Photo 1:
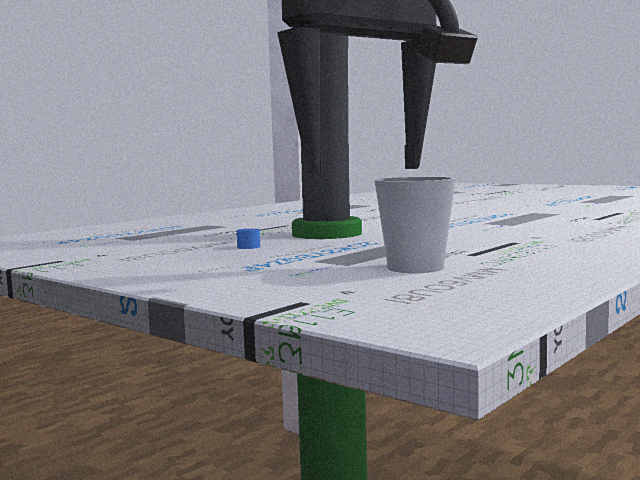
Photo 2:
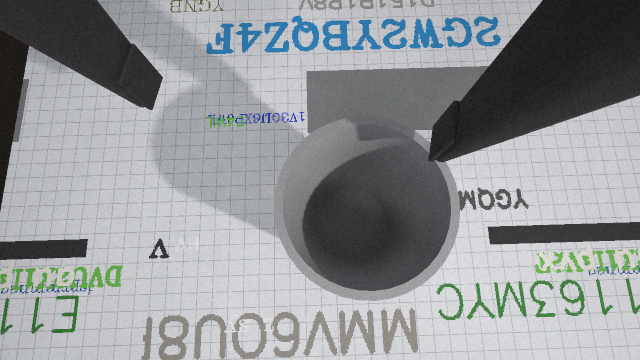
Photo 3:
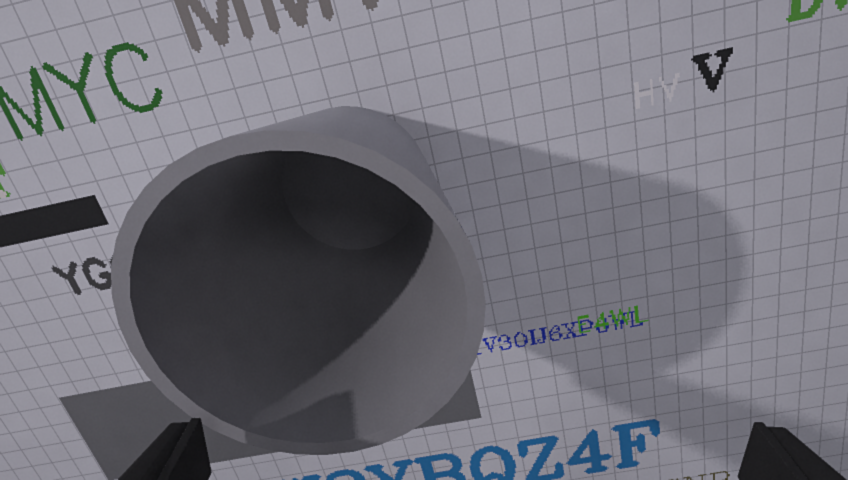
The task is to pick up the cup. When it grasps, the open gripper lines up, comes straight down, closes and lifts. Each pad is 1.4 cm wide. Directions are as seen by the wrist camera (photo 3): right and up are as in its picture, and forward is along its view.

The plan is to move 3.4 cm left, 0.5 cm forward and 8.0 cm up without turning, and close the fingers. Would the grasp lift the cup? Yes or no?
No

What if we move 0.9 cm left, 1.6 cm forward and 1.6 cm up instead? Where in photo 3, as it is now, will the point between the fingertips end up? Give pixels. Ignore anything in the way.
(431, 350)

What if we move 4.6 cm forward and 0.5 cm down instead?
(460, 404)

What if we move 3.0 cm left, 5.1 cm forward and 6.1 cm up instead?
(356, 173)

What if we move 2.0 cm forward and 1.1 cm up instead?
(467, 370)
